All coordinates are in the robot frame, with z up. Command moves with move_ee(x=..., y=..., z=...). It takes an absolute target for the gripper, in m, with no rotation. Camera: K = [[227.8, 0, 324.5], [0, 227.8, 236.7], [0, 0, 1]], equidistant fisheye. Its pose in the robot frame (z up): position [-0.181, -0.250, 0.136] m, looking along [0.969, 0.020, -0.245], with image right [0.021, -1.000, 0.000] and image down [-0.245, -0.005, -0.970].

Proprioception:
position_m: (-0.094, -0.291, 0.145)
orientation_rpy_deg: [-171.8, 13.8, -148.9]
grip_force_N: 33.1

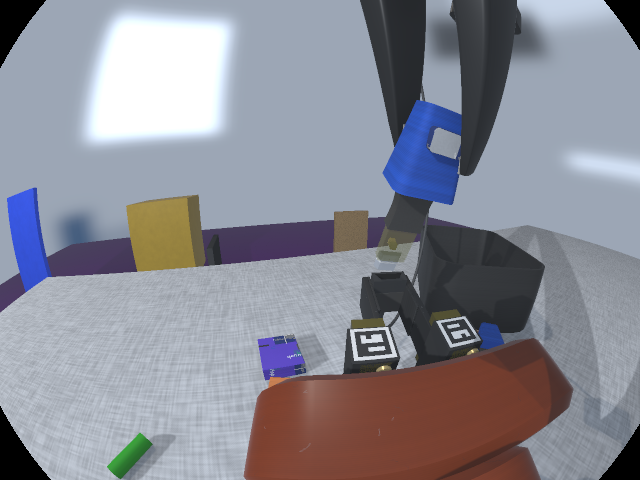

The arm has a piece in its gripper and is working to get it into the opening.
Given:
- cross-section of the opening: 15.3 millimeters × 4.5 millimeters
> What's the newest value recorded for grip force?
33.1 N

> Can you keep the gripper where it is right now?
move_ee(x=-0.094, y=-0.291, z=0.145)

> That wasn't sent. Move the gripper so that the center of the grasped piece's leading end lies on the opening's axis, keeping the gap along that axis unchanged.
move_ee(x=-0.096, y=-0.294, z=0.144)
